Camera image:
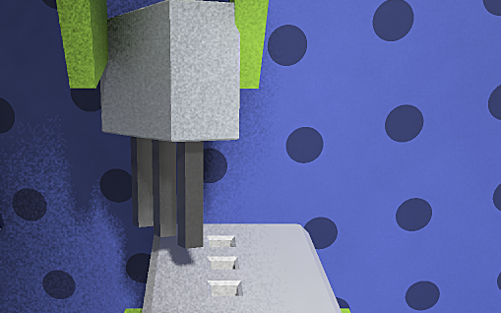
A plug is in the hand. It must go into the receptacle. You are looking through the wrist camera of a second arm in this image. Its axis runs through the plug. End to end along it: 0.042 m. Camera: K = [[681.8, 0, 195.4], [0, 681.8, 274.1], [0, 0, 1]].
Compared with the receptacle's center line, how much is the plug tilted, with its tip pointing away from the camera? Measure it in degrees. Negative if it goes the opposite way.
-9.9
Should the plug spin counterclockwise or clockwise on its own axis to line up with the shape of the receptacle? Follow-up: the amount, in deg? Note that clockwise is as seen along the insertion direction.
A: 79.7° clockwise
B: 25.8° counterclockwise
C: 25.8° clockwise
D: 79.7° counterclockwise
C
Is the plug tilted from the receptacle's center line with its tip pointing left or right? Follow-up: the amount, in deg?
0.1° right
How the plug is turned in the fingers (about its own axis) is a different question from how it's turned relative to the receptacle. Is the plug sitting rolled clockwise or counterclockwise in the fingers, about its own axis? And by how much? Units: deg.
25.8° counterclockwise
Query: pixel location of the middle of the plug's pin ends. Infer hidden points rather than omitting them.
(165, 234)
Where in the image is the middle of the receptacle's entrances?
(222, 262)
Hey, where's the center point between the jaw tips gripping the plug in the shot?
(166, 71)
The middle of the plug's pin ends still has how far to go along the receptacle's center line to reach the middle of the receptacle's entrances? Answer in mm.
6 mm
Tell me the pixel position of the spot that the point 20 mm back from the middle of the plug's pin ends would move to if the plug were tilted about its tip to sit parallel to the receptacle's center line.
(163, 137)
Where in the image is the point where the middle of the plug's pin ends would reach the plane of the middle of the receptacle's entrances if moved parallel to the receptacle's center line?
(165, 261)
